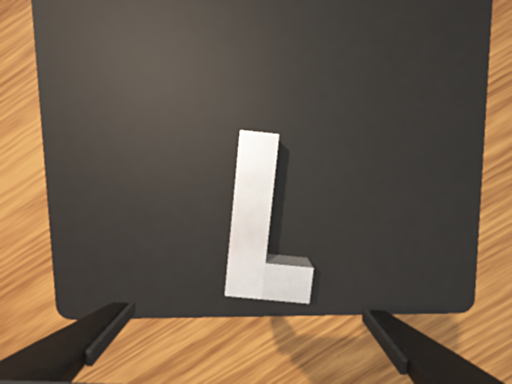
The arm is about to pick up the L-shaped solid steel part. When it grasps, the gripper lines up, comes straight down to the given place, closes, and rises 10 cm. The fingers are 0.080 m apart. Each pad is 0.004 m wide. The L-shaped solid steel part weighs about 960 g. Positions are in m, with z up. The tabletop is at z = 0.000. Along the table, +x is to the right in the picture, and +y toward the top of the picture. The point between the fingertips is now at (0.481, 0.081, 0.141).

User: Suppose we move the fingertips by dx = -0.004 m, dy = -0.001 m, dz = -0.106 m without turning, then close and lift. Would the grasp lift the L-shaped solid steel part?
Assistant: No.
